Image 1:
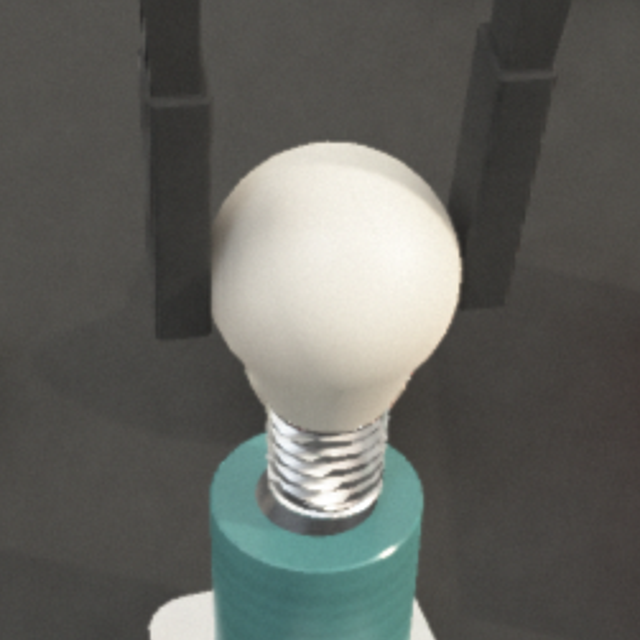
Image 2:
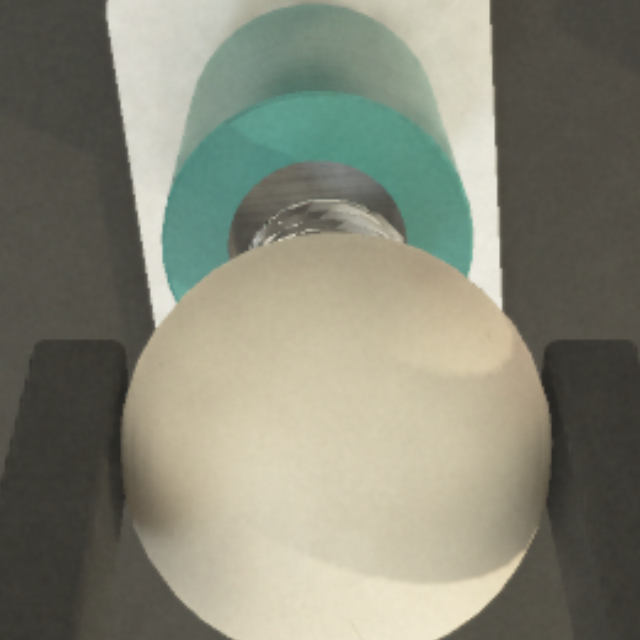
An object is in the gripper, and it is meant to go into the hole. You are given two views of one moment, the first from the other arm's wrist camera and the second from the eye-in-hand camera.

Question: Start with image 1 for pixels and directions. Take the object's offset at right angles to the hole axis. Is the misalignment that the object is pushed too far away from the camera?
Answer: No

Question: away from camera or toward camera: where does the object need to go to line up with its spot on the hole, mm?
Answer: away from camera, 1 mm

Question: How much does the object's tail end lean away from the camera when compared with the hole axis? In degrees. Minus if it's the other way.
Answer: 0

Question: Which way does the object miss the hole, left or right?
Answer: right

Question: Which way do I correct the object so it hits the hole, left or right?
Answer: left
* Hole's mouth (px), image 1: [316, 492]
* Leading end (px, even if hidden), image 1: [325, 481]
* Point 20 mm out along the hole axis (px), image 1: [320, 387]
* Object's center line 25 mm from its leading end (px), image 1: [330, 344]
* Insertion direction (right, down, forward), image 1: [-0.03, 0.75, 0.66]
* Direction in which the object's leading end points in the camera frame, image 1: [-0.03, 0.75, 0.66]
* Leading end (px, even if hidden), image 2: [326, 276]
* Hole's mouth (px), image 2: [317, 248]
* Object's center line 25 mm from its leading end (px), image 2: [331, 383]
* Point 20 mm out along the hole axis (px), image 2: [320, 326]
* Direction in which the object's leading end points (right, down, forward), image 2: [0.00, -0.47, 0.88]
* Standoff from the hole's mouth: 4 mm
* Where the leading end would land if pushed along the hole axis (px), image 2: [325, 263]
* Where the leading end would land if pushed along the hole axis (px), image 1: [324, 499]

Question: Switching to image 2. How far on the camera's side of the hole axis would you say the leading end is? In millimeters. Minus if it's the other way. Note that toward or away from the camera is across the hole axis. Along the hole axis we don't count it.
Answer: -2
